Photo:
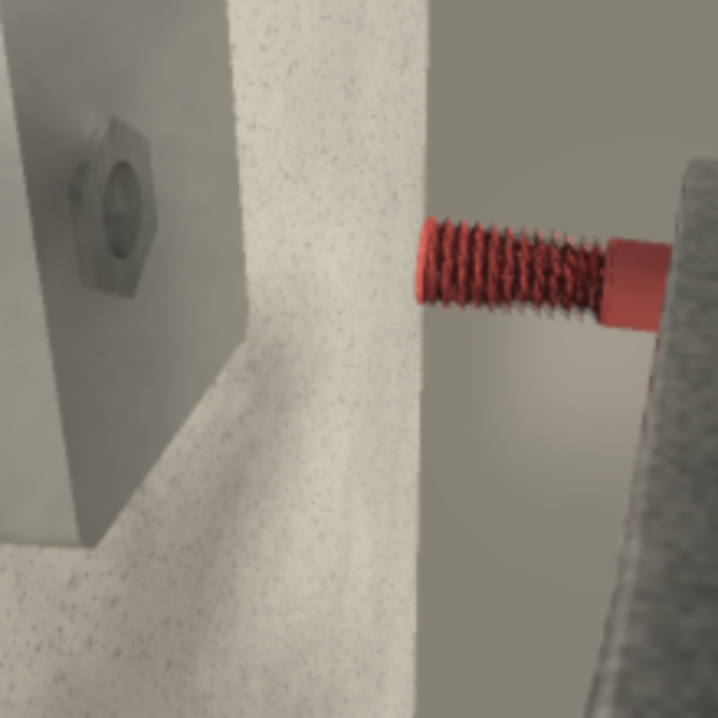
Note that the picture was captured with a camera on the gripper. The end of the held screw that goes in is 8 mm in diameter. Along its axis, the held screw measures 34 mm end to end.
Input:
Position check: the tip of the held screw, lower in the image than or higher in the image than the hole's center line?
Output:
lower

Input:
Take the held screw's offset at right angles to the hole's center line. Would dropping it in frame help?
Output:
No

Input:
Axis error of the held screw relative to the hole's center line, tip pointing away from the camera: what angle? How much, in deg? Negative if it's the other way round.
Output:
-2

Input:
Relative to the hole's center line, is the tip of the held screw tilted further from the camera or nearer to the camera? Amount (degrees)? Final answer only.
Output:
nearer, 2°

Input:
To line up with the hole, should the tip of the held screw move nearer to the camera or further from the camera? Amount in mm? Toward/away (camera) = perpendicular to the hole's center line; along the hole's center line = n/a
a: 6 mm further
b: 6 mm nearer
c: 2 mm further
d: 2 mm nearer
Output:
c

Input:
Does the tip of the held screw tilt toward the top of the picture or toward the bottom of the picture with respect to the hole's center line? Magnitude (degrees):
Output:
up, 2°

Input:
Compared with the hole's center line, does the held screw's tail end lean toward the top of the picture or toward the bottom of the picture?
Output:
down

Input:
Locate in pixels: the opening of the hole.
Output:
(122, 210)

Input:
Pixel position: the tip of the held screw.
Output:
(422, 260)

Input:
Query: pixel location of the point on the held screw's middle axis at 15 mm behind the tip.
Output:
(596, 280)

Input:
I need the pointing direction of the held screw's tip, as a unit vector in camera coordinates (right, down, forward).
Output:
[-0.99, -0.11, -0.06]

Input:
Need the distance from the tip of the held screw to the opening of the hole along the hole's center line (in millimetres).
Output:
26 mm

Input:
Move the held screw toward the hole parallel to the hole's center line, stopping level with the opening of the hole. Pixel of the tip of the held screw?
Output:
(112, 237)

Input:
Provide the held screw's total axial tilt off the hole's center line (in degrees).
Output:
3°
